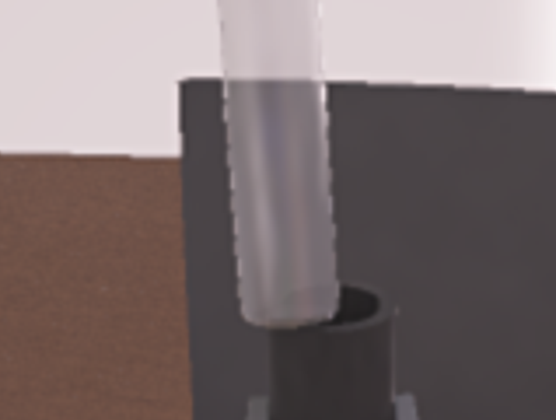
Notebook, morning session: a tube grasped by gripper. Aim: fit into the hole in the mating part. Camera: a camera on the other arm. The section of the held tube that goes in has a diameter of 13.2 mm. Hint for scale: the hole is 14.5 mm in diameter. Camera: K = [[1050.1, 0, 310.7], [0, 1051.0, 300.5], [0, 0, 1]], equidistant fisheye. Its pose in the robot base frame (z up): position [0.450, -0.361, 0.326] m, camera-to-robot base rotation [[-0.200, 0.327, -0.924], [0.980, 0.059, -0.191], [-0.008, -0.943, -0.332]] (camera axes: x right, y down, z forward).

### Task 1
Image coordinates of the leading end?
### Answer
(290,315)
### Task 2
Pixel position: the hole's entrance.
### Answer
(330,304)
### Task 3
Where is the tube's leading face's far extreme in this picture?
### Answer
(291,304)
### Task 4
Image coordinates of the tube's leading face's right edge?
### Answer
(333,312)
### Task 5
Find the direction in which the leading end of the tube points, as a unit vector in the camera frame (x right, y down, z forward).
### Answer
[0.06, 0.97, 0.24]
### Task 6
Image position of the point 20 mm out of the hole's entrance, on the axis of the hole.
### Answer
(329,168)
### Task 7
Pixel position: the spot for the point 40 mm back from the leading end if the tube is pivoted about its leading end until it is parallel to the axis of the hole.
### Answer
(282,21)
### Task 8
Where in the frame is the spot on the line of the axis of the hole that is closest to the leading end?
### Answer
(330,297)
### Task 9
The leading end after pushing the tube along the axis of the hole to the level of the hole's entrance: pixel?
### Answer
(290,322)
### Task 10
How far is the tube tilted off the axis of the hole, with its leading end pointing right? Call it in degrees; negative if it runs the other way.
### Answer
3
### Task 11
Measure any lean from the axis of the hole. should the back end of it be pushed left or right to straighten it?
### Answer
right
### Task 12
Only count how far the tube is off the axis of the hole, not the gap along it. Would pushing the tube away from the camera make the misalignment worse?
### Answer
No
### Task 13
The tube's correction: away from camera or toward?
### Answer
Away from the camera.
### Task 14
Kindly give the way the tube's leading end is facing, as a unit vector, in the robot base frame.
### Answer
[0.08, 0.08, -0.99]
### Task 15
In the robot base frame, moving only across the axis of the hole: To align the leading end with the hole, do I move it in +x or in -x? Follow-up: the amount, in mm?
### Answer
-x, 7.2 mm
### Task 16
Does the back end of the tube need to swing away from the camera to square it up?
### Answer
No
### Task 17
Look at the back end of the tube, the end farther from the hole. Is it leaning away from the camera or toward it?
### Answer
Away
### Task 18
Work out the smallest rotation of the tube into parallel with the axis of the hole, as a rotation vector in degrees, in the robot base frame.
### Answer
[-5, 9, 0]
